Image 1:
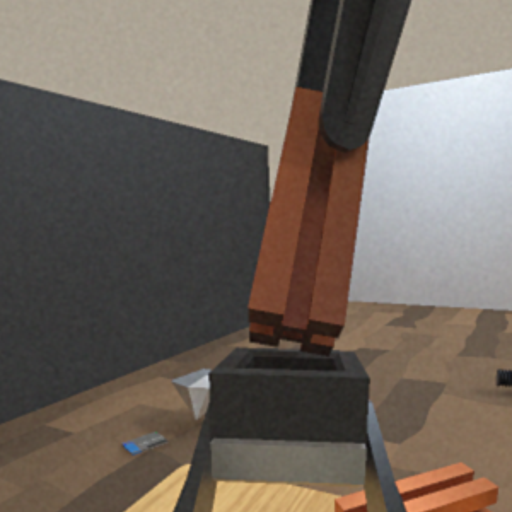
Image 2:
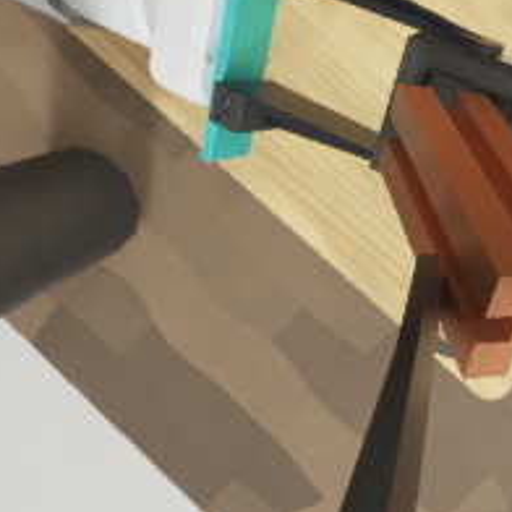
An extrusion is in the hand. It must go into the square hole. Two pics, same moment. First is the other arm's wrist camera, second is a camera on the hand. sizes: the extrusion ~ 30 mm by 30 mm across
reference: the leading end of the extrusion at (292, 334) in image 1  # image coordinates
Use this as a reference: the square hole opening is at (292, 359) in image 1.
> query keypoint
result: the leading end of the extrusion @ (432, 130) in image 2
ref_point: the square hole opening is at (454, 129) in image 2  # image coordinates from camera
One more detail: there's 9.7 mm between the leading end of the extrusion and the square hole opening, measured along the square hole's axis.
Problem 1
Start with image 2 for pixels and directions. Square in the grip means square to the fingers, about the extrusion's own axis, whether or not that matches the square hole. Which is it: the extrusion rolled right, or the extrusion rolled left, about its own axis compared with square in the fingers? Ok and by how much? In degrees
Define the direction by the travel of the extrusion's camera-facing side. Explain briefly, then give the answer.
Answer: Across its tip, its midline runs from (387, 126) to (474, 134)
Square in the fingers, that would run from (386, 139) to (475, 121)
So it's rolled about 19° right
Final answer: right, 19 deg
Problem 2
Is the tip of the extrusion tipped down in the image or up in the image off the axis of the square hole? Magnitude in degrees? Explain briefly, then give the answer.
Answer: Tip at (432, 130)
50 mm back along its center line: (481, 219)
If it were straight, that would be at (395, 176)
The difference has a component of 50.2 px down in the image
At about 3.57 px/mm, that's 50.2 / 3.57 = 14.1 mm
Its rear end leans asin(14.1 / 50) = 16° that way, so its tip points up in the image
Final answer: up, 16 deg
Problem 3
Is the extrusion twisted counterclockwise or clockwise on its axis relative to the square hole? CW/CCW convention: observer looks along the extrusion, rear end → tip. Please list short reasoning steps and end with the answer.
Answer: Across its tip, its midline runs from (387, 126) to (474, 134)
Matched to the square hole, that would run from (388, 123) to (473, 137)
So it's rolled about 4° counterclockwise
Final answer: counterclockwise
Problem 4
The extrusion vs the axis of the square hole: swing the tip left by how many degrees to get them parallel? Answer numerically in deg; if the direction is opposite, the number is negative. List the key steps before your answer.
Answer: Tip at (432, 130)
50 mm back along its center line: (481, 219)
If it were straight, that would be at (395, 176)
The difference has a component of 78.9 px right
At about 3.75 px/mm, that's 78.9 / 3.75 = 21.0 mm
Its rear end leans asin(21.0 / 50) = 25° that way, so its tip points left
Final answer: -25
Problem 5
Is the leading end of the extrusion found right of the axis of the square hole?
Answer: no
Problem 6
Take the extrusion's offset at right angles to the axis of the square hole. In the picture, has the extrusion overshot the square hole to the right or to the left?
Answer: It has overshot to the left.
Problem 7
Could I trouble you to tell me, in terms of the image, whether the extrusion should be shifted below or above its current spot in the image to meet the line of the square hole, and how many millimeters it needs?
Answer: Below, 1.9 mm
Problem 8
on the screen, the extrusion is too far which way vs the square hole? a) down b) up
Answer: b
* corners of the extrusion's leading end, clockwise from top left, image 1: (247, 308), (344, 325), (329, 356), (249, 342)
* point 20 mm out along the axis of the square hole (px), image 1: (293, 303)
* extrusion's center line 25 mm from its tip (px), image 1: (303, 270)
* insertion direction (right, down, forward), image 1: [-0.02, 0.98, 0.18]
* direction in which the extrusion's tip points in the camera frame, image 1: [-0.16, 0.93, -0.32]
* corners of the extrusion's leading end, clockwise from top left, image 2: (397, 83), (486, 94), (462, 172), (378, 166)
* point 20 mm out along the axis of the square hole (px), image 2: (444, 144)
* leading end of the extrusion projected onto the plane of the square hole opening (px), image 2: (437, 123)
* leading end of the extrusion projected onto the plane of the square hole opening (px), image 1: (291, 362)
